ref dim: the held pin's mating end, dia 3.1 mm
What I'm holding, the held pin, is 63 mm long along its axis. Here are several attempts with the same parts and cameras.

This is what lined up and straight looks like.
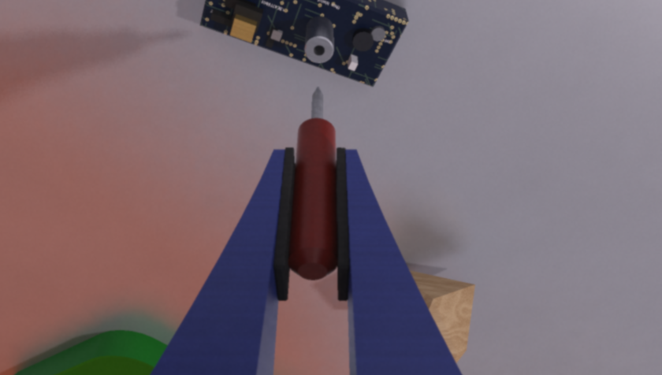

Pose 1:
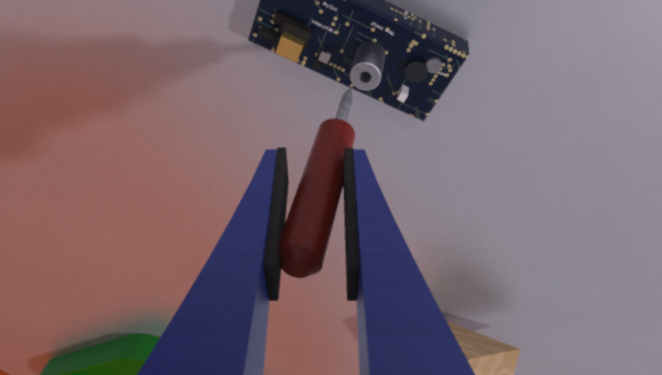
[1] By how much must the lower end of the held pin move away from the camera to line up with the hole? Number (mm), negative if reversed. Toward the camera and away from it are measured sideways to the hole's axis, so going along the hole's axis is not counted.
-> -0.9

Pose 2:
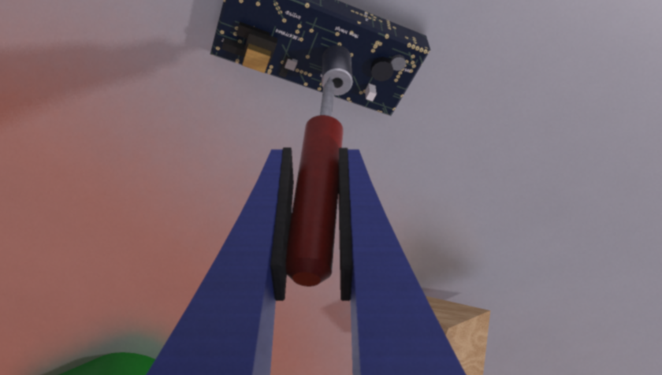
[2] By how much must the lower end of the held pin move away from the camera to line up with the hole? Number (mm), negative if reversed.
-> 6.1

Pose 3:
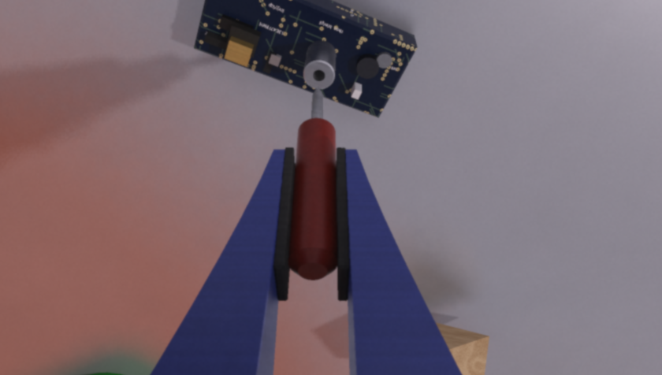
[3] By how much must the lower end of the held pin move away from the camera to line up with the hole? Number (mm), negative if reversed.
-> -1.1

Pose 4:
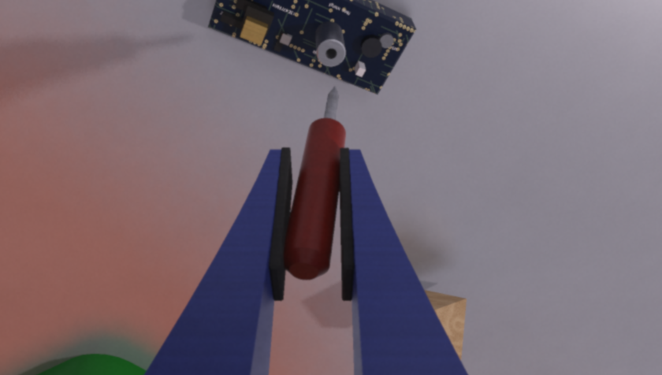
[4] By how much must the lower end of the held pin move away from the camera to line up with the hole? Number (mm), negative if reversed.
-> -0.1

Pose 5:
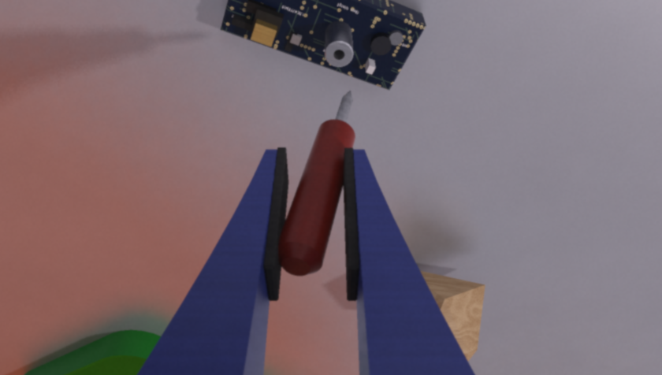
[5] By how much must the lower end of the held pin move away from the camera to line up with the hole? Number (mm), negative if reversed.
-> 1.2

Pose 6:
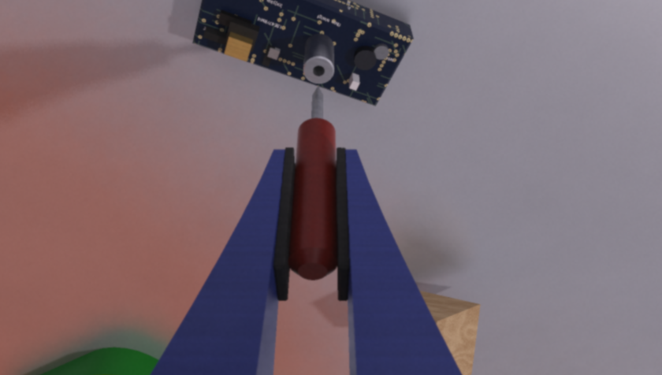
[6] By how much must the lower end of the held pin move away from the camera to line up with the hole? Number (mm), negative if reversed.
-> 0.0

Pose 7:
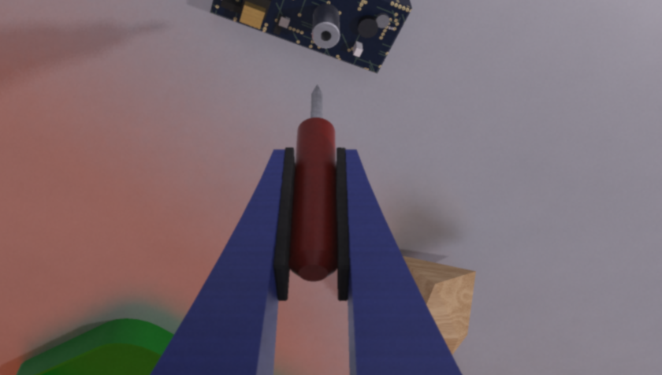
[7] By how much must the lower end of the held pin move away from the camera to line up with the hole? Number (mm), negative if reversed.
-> -0.2
